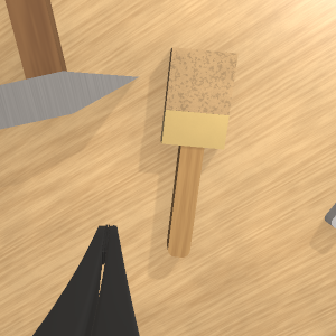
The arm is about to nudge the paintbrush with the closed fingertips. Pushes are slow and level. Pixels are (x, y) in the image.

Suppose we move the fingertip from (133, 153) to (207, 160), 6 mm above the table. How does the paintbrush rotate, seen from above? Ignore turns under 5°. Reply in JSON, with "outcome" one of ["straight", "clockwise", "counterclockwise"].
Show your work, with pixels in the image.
In the image, it goes mostly right.
The center of mass is at (192, 138).
The push's line passes below the center of mass.
Pushing right, below the center of mass, turns it counterclockwise.
Answer: {"outcome": "counterclockwise"}
